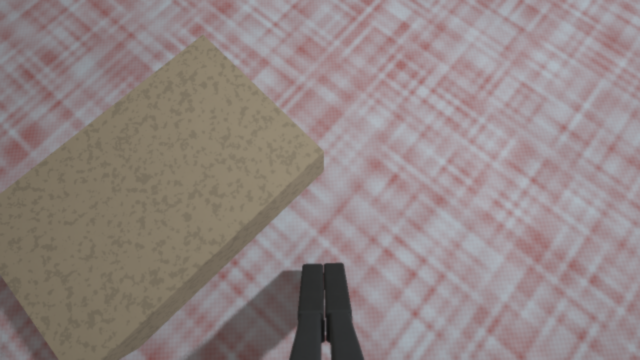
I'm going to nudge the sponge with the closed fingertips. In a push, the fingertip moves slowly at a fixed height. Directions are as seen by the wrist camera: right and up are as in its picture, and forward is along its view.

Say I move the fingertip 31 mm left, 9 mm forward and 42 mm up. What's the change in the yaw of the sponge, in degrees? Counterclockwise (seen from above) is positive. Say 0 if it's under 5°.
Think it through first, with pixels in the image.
The push goes from (323, 276) to (253, 176).
In the image, it goes mostly up.
The center of mass is at (170, 192). Projected to the push's height, it's at (181, 196).
The push's line passes right of the center of mass.
Pushing up, right of the center of mass, turns it counterclockwise.
Answer: 20
